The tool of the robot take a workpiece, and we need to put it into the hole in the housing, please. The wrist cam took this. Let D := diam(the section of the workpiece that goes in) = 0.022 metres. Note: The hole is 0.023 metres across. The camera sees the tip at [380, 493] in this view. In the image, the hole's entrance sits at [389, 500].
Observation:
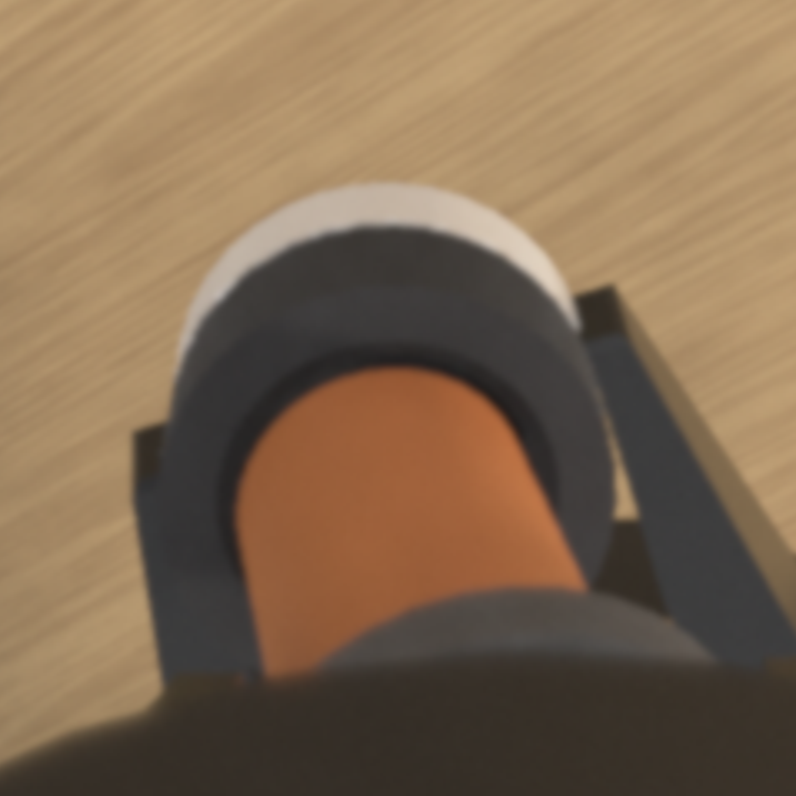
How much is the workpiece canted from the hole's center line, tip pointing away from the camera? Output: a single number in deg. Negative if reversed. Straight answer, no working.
0
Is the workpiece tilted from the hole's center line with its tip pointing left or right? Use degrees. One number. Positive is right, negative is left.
-8
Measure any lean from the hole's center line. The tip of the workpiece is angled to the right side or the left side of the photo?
It is angled to the left side.
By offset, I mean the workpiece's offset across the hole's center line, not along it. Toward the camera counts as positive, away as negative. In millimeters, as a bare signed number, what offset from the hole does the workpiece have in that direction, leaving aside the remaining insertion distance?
2
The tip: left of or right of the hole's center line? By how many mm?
1 mm left
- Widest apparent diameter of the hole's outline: 296 px
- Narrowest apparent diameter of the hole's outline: 265 px
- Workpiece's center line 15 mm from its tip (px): [412, 591]
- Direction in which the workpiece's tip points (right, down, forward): [-0.23, -0.25, 0.94]
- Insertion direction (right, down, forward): [-0.09, -0.26, 0.96]
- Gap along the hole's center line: 3 mm
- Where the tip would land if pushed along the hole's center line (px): [379, 475]
